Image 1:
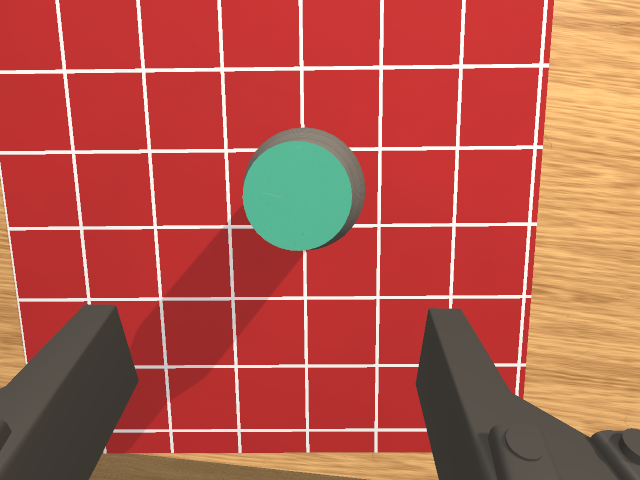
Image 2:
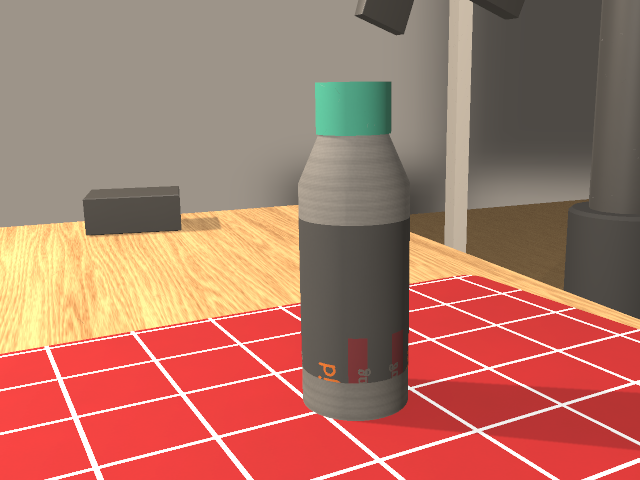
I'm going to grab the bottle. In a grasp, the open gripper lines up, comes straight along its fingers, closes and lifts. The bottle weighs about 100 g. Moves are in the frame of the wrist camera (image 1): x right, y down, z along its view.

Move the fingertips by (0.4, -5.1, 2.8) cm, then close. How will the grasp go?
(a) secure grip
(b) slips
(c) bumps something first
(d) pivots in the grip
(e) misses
a
